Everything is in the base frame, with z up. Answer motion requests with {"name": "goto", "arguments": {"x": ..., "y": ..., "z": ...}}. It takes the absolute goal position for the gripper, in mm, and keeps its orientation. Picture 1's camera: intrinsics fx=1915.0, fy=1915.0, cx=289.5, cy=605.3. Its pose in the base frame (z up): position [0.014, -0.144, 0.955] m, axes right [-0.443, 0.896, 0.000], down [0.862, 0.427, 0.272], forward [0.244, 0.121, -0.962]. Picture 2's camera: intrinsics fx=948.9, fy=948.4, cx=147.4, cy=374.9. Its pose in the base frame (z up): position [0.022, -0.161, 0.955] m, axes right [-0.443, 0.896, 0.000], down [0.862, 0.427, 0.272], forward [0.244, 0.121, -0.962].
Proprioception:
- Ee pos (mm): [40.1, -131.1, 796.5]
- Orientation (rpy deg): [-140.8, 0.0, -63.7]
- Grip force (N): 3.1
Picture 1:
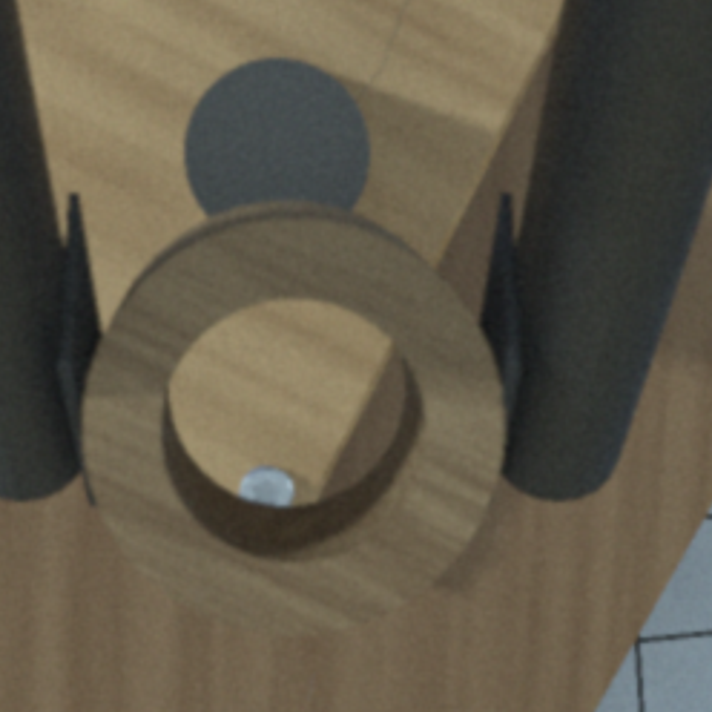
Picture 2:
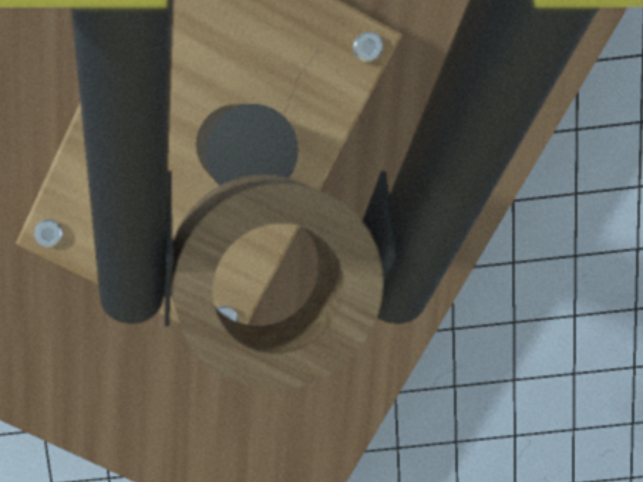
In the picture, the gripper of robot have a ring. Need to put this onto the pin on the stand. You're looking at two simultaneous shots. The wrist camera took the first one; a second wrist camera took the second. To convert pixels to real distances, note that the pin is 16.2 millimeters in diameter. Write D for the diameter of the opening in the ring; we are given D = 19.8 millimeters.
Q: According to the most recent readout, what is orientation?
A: [-140.8, 0.0, -63.7]
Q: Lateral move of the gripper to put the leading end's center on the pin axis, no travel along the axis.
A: {"name": "goto", "arguments": {"x": 23.6, "y": -140.3, "z": 796.5}}
